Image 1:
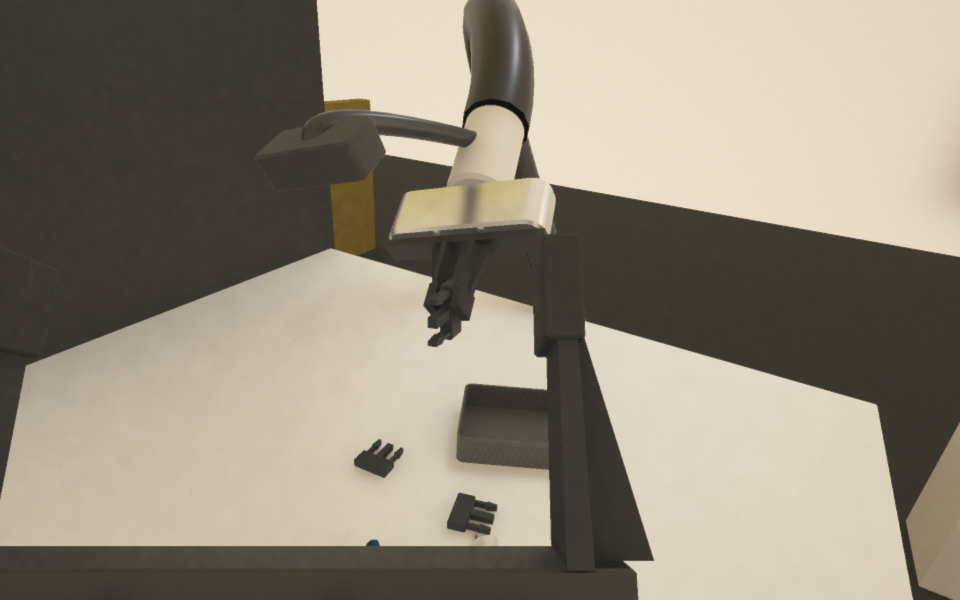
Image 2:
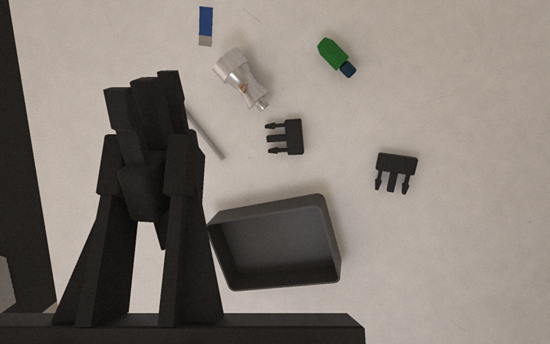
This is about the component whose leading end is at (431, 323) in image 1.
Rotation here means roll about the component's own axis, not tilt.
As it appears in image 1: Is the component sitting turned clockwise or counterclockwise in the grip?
clockwise
